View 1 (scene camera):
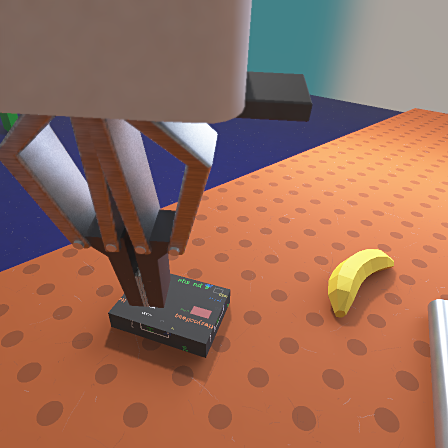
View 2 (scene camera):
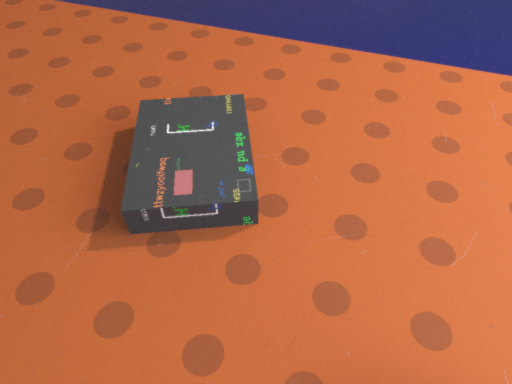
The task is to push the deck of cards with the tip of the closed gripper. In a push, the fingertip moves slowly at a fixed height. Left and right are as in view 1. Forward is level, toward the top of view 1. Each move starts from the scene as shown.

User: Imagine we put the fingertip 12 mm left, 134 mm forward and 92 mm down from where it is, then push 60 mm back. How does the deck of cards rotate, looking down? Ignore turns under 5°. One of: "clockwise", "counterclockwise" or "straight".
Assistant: counterclockwise

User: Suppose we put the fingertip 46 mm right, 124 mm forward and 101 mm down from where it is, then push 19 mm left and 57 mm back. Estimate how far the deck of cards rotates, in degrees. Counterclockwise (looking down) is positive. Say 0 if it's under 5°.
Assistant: -37

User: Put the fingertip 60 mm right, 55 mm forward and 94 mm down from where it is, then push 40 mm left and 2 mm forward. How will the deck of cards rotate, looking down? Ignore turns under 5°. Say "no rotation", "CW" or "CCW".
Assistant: CW

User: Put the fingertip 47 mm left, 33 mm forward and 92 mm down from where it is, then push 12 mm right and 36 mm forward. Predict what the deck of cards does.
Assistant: It slides, and turns clockwise by about 20° (seen from above).

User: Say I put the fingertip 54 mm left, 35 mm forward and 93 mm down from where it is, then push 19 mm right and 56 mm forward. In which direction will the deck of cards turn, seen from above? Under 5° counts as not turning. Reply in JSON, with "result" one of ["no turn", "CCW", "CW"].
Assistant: {"result": "CW"}

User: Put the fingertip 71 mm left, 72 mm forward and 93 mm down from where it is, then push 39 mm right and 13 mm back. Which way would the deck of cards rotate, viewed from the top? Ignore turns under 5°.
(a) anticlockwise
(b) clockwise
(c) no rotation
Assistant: a

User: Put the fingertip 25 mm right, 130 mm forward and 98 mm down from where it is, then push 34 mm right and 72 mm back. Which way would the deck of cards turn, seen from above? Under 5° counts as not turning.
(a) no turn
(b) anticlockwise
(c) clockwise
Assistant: c
